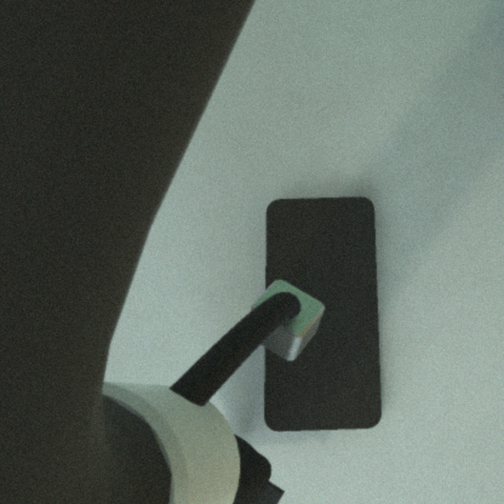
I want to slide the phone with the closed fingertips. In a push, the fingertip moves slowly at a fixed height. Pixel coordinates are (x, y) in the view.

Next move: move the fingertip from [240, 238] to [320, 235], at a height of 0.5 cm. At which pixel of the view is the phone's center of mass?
[322, 309]

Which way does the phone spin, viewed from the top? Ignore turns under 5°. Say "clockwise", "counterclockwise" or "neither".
clockwise
